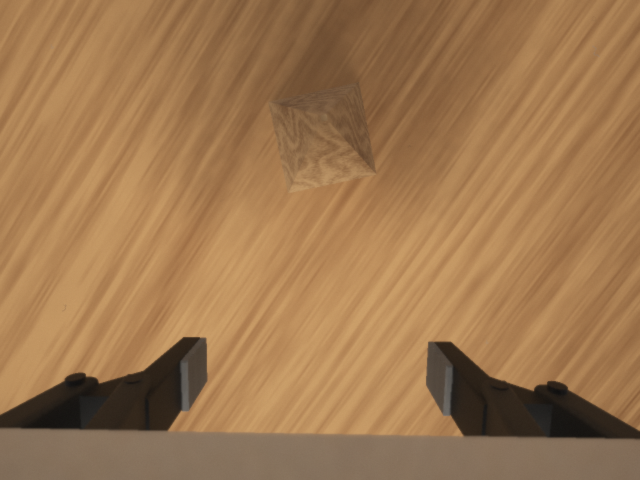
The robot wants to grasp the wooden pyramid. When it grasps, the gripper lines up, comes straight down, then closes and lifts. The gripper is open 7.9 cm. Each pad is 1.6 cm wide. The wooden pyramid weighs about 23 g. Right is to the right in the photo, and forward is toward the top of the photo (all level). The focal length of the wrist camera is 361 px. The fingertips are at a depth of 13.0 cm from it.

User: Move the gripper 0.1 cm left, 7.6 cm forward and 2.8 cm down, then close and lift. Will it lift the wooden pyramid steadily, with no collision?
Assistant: No.

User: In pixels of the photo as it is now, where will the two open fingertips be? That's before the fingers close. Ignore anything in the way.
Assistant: (218, 153) and (409, 157)

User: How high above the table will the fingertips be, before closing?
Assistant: 4.0 cm
